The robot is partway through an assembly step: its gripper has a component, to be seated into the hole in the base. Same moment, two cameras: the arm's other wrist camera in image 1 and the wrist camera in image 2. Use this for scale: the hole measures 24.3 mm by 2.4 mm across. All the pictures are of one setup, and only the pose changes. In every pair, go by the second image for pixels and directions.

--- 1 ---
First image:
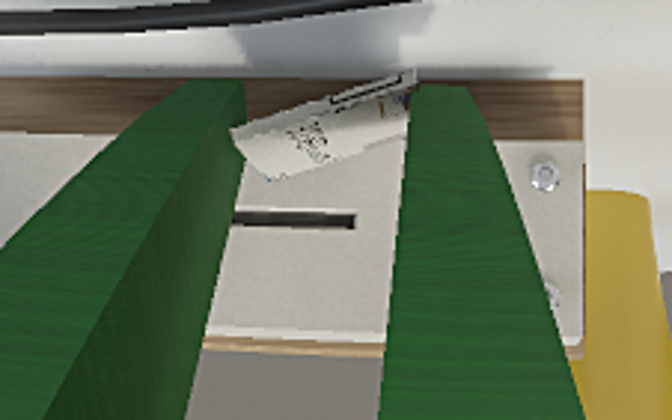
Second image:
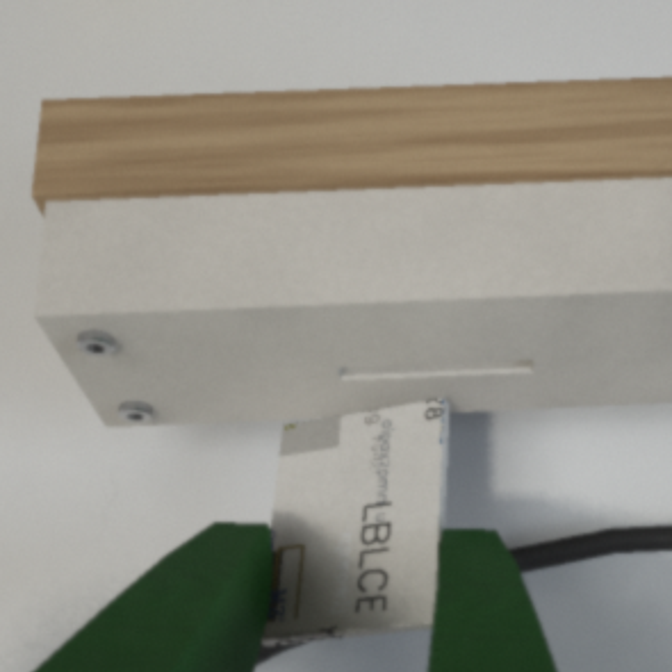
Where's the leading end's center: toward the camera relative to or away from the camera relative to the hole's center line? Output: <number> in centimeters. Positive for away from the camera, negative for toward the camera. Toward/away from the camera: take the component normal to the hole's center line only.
+1.07
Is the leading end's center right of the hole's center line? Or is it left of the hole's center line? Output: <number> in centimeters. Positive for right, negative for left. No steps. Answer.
-0.97
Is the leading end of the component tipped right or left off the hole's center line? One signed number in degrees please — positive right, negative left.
+5
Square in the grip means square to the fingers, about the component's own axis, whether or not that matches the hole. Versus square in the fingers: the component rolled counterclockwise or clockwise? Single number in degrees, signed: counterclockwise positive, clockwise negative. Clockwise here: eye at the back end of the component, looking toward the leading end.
+20
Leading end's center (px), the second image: (364, 414)
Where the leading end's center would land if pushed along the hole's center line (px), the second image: (364, 410)

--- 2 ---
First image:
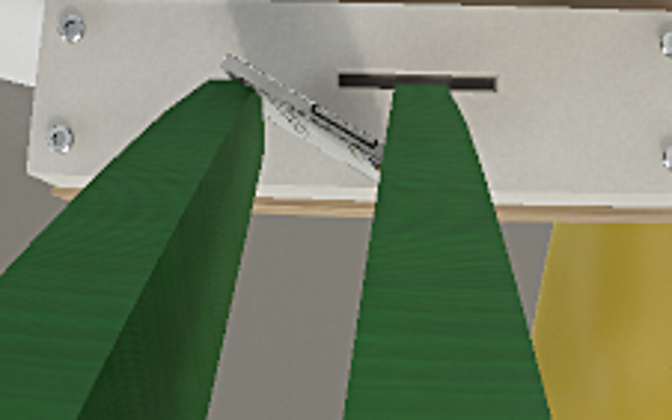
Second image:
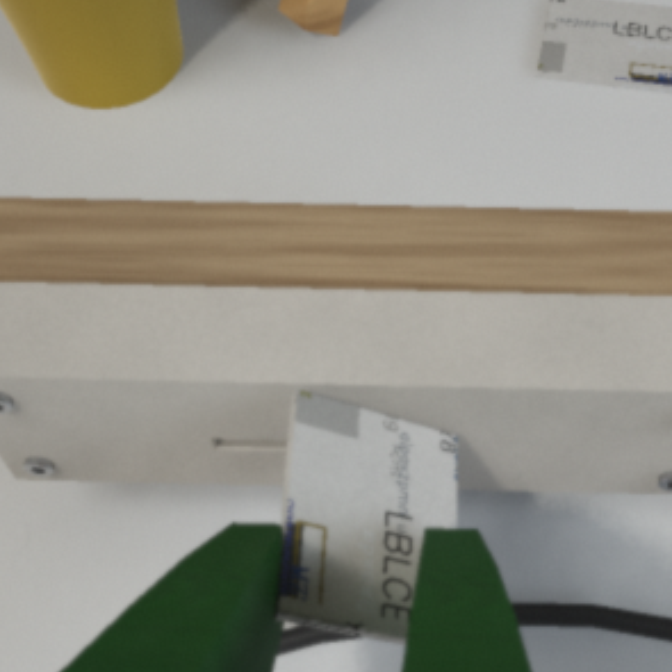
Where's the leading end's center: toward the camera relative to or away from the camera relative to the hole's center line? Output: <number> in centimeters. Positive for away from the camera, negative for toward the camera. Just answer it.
-1.28
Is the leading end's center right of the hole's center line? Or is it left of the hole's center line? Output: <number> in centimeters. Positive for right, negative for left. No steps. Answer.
+1.05
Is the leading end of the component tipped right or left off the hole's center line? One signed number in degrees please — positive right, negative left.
-1
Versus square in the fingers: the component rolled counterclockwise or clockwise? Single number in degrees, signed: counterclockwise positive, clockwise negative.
-29
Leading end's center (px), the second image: (376, 415)
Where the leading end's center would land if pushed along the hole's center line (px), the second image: (377, 407)

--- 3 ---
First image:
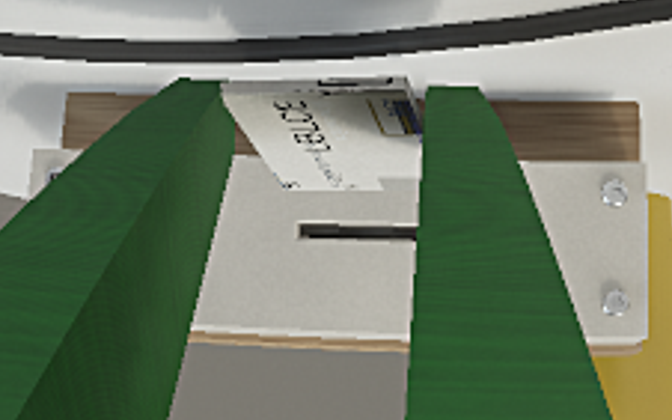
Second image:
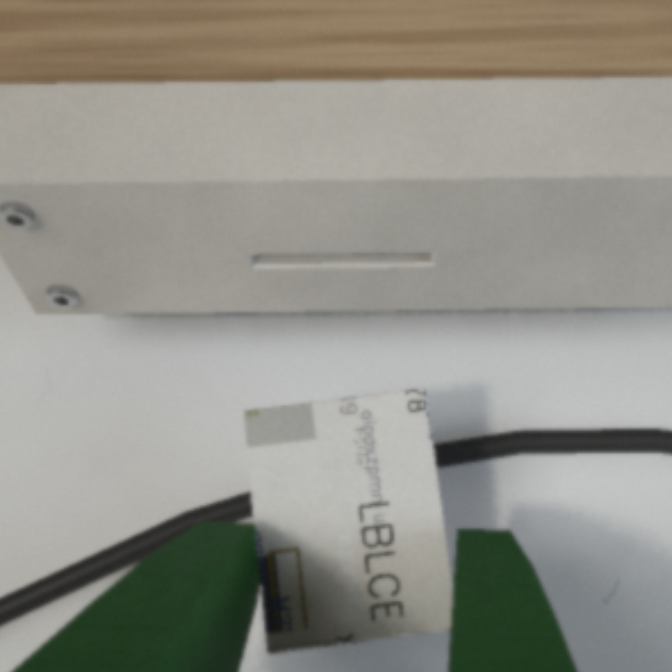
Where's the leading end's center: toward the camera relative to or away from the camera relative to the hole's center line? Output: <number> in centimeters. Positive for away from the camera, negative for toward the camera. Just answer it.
+0.39
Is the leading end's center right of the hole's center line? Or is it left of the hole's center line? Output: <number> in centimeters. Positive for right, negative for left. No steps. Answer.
-0.05
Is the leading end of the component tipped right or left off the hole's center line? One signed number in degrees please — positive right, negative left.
-8
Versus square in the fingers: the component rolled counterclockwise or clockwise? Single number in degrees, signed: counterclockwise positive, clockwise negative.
-1
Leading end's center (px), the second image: (335, 401)
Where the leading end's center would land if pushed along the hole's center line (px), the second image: (338, 276)

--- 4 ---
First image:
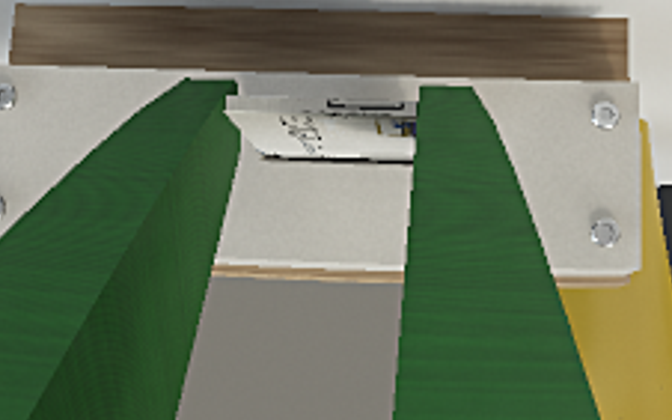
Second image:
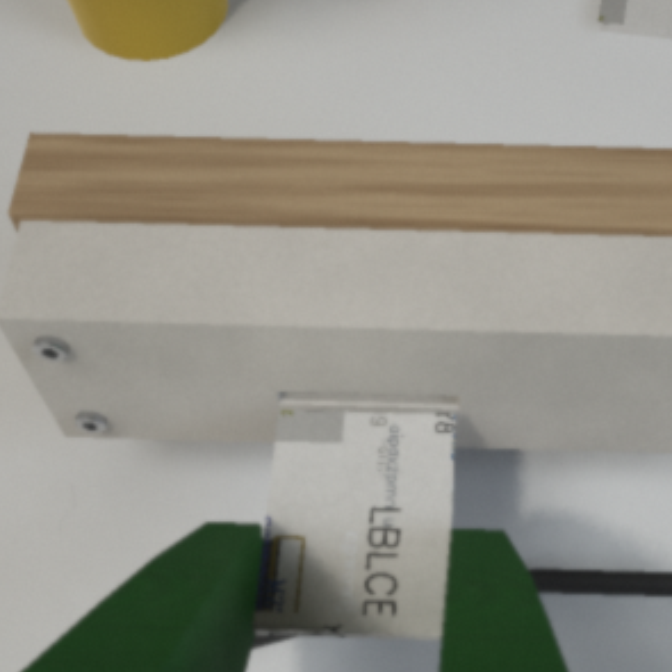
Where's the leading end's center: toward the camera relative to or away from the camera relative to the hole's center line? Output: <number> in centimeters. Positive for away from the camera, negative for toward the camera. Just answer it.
0.00
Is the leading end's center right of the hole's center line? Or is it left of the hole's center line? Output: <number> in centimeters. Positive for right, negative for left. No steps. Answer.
0.00
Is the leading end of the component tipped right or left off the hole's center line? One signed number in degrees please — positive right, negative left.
0
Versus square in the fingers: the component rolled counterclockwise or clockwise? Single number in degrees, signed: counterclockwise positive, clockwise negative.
0
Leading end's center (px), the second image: (367, 415)
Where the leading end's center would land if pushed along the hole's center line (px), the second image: (368, 400)
